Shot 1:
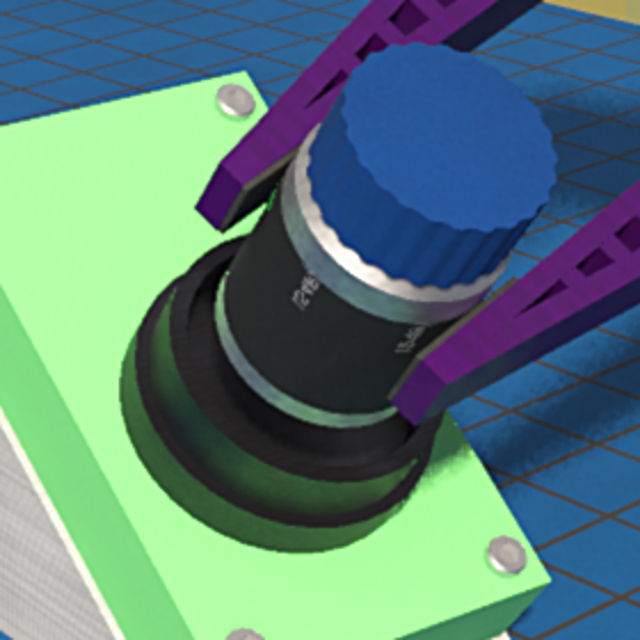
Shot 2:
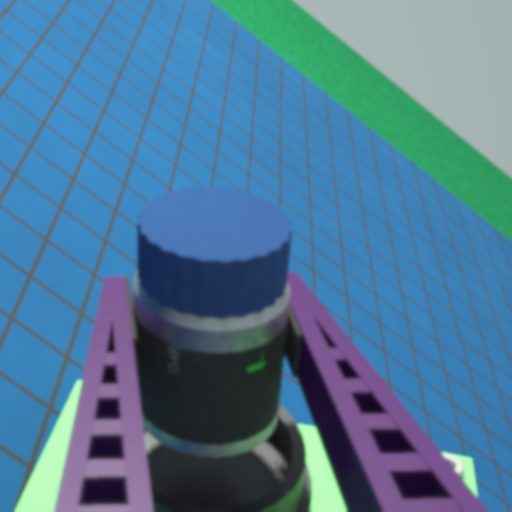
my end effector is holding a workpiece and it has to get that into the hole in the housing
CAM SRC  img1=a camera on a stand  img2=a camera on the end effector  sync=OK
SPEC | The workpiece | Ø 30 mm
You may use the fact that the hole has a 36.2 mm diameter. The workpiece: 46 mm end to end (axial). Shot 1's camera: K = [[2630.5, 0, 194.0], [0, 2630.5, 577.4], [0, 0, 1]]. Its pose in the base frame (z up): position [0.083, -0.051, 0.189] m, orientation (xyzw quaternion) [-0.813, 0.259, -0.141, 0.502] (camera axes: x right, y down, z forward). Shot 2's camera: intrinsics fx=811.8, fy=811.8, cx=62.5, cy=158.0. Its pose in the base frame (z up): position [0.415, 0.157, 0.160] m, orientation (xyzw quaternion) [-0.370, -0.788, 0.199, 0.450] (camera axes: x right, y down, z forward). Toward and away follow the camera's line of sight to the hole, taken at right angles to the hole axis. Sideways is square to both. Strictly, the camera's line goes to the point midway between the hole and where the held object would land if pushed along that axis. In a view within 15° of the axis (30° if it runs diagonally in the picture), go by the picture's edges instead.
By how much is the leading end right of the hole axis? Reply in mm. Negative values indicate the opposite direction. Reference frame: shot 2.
0

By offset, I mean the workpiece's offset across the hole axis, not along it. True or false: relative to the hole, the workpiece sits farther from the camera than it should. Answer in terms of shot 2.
True

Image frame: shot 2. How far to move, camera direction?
2 mm toward the camera.

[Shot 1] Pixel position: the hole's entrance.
(310, 353)

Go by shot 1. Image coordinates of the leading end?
(315, 340)

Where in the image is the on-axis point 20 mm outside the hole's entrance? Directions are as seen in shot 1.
(365, 271)

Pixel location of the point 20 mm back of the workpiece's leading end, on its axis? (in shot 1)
(371, 255)

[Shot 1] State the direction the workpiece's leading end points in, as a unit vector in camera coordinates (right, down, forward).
[-0.33, 0.47, 0.82]

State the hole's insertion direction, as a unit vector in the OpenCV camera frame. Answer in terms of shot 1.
[-0.33, 0.47, 0.82]

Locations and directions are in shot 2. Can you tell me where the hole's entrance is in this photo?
(204, 437)

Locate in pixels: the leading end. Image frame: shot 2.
(204, 410)

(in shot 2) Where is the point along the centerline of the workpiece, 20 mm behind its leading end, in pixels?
(207, 333)

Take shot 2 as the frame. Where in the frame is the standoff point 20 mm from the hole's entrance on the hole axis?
(208, 361)

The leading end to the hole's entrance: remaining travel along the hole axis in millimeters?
5 mm

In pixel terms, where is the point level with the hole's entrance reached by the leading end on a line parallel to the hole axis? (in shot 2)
(203, 430)

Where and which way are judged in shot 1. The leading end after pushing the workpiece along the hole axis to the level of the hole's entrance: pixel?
(300, 361)
